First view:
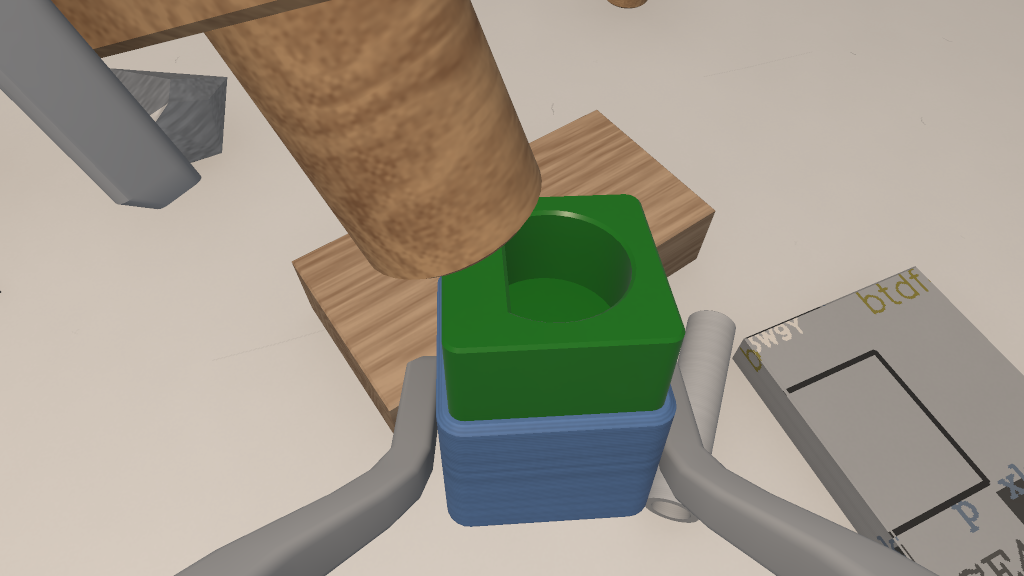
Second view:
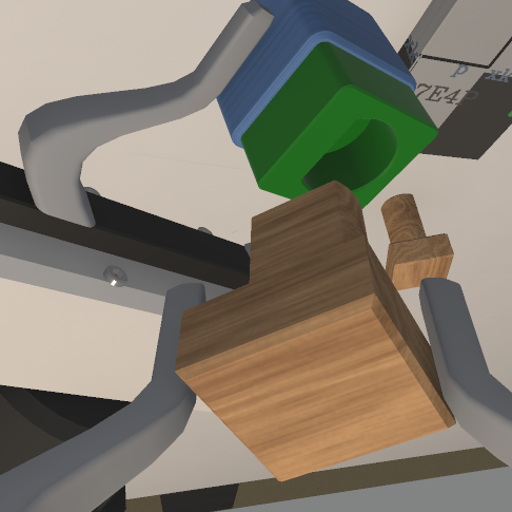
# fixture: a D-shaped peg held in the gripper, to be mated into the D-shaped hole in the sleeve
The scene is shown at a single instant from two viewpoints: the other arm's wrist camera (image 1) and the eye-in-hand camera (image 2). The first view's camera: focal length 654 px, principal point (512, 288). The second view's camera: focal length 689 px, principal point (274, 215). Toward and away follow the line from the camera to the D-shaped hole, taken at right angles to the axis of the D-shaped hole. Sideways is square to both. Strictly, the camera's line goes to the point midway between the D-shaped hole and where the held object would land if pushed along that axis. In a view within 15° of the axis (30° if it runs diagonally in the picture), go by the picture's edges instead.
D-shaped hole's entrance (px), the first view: (552, 261)
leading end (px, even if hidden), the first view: (453, 214)
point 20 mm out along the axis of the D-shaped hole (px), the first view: (563, 107)
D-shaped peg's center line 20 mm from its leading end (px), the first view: (346, 20)
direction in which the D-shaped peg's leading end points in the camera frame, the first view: [0.35, 0.66, 0.67]
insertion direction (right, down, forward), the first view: [-0.01, 0.71, 0.70]
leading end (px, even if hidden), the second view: (306, 218)
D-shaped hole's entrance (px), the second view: (350, 159)
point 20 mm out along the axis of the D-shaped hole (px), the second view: (393, 242)
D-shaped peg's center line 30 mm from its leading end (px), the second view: (317, 355)
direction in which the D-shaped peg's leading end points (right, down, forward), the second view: [-0.01, -0.59, 0.80]
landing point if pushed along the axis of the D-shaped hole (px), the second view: (284, 166)
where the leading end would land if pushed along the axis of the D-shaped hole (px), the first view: (459, 304)

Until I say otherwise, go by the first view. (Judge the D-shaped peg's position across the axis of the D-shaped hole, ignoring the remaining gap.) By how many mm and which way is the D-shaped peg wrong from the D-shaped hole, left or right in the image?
11 mm left

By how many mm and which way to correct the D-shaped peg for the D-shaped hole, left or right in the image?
11 mm right

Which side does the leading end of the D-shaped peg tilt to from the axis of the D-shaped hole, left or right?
right

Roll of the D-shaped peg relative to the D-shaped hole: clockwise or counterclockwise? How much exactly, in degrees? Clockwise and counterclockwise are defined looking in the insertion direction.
clockwise, 25 degrees

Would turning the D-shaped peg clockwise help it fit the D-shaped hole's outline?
No.

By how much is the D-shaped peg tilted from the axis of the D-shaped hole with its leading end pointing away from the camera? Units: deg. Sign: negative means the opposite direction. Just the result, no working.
1

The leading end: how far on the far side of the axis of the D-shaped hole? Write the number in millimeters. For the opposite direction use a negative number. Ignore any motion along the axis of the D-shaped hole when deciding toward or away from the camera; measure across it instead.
-7

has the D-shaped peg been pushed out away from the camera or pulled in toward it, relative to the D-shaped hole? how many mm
pulled in toward the camera, 7 mm
